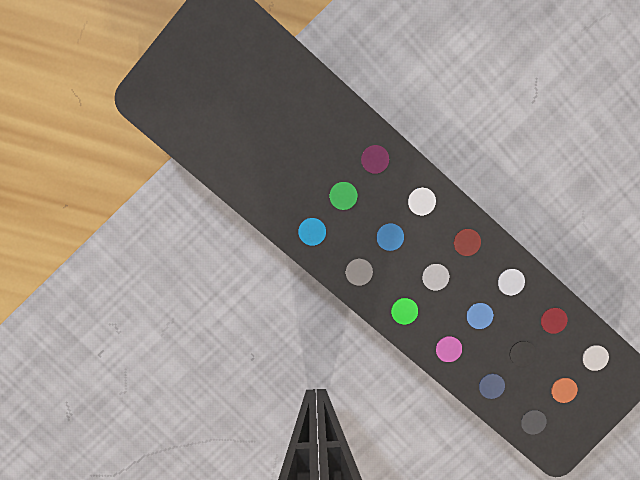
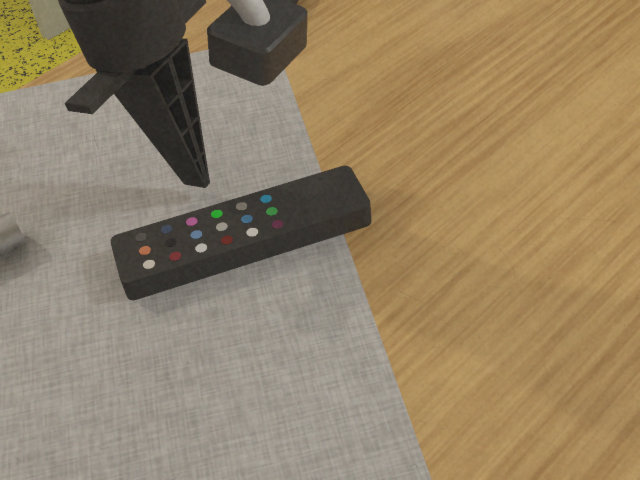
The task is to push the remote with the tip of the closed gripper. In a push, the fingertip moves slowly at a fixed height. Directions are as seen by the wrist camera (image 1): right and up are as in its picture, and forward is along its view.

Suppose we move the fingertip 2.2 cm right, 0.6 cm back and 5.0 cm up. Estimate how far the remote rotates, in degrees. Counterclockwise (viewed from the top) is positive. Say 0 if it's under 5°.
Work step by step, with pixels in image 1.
The push goes from (316, 415) to (395, 242).
In image 1, it goes mostly up.
The center of mass is at (395, 242).
The push's line passes through the center of mass.
Pushing up, through the center of mass, slides it with almost no turn.
Answer: 0
